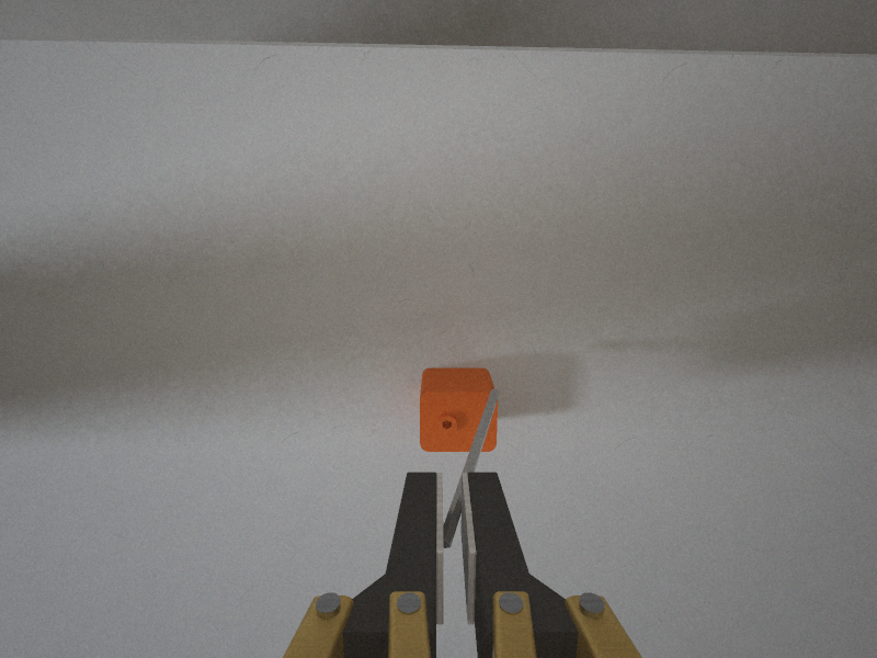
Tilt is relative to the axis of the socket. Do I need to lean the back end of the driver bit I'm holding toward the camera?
Yes.
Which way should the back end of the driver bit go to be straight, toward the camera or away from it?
Toward the camera, by 10.1°.
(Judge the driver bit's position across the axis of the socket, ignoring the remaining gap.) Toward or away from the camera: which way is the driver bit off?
Toward the camera
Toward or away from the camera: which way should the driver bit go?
Away from the camera
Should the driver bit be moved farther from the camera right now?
Yes
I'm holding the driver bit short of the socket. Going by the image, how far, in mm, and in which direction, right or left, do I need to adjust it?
22.0 mm, left
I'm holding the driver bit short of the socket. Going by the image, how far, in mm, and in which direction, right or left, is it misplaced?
22.0 mm, right
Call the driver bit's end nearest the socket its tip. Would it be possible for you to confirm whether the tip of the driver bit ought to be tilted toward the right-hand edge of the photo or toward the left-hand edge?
It ought to be tilted toward the left-hand edge.
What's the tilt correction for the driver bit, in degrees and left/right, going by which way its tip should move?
19.2° left
